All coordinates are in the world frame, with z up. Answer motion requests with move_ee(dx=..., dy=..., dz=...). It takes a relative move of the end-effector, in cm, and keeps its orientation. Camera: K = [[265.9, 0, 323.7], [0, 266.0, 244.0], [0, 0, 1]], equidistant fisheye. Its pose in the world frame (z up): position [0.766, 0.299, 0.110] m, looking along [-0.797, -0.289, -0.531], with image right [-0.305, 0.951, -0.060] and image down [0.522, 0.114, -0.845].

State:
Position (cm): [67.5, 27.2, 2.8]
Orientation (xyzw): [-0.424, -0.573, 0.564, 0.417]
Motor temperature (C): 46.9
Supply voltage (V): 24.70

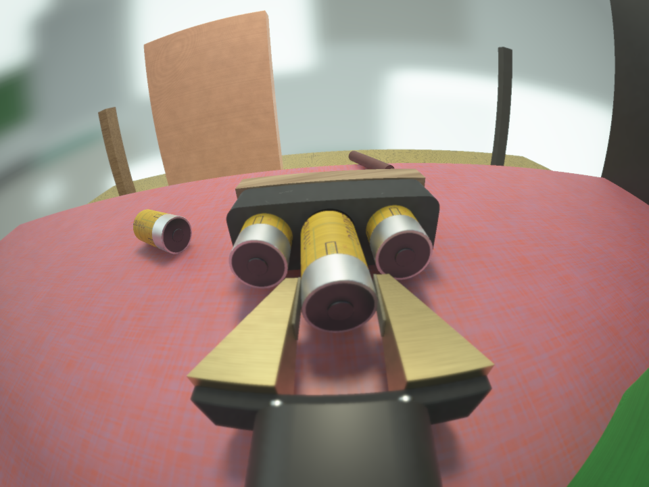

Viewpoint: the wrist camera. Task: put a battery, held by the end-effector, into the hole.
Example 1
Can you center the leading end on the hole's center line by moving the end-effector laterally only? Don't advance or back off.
move_ee(dx=0.0, dy=0.1, dz=-0.1)
